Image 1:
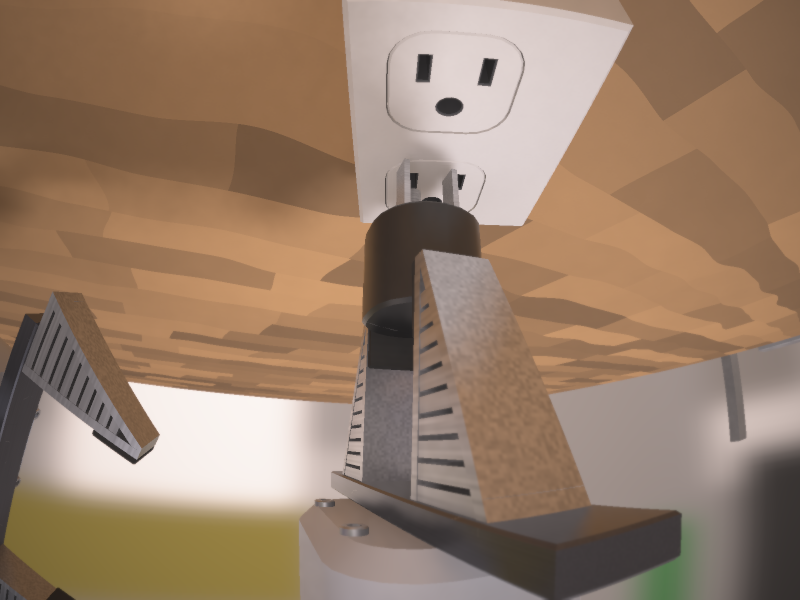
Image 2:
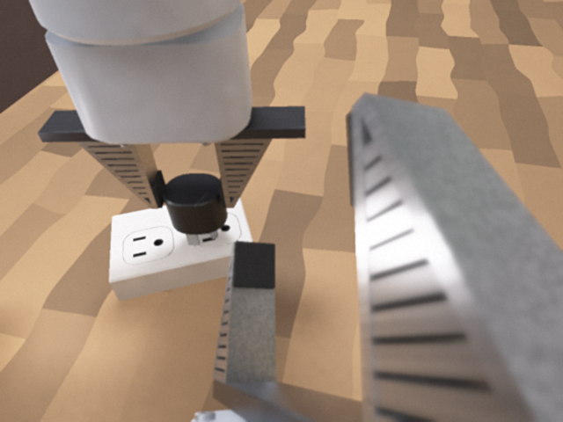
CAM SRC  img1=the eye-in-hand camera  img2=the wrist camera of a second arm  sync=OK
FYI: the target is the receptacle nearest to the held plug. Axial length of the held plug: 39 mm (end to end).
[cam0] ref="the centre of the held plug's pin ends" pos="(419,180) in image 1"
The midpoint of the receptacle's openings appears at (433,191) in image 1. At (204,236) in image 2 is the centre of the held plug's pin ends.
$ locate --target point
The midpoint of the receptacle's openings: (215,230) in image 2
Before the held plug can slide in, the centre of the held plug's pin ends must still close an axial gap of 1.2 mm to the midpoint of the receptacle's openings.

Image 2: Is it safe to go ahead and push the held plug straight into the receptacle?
Not yet. Twist the held plug 16 deg counterclockwise, as seen from its tail end. Shift the held plug 7.3 mm right and 4.3 mm away from the camera. Then slide it straight in.
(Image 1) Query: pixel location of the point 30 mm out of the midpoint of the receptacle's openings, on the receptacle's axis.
(438,291)
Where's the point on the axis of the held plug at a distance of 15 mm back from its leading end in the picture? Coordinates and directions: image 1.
(420,229)
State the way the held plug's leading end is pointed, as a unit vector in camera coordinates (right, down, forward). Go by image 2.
[0.04, 0.70, 0.71]
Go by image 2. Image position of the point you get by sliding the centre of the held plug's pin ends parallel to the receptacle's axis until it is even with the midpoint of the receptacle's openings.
(205,237)
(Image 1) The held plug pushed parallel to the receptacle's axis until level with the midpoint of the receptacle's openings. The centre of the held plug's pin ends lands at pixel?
(419,176)
